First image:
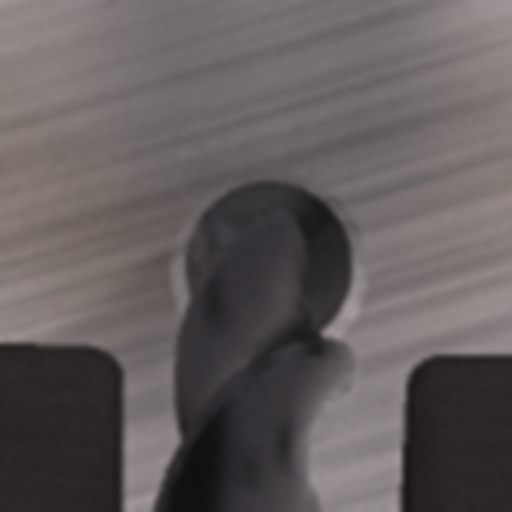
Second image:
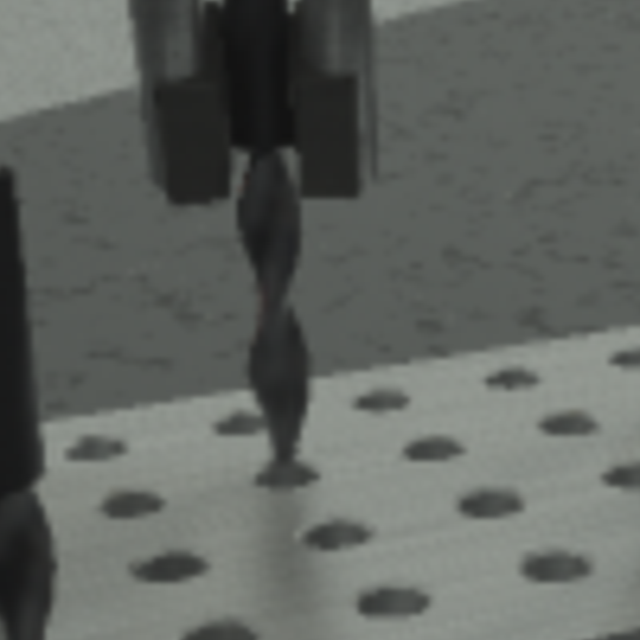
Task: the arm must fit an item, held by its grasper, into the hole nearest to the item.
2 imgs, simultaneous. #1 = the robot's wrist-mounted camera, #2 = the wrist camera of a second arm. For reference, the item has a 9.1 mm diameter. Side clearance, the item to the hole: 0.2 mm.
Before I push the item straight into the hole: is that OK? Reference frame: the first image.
Yes. It's lined up and straight, so slide it straight in.
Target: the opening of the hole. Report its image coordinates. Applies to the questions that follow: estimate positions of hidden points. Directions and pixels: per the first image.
[269, 270]
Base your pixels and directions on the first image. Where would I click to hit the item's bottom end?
[268, 292]
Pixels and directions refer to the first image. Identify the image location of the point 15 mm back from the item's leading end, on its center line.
[266, 388]
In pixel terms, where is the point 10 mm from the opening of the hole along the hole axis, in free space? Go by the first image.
[267, 327]
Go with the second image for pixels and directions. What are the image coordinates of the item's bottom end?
[284, 453]
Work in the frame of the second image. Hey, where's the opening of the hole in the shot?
[286, 473]
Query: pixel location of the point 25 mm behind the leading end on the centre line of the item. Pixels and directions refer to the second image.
[274, 290]
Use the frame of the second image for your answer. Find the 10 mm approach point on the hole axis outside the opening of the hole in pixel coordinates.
[282, 410]
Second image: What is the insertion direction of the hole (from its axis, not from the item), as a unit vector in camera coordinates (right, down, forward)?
[0.00, 0.94, 0.34]
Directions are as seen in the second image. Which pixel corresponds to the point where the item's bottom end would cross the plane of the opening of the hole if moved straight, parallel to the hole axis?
[286, 474]
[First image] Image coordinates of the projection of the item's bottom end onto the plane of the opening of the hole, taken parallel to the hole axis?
[269, 273]
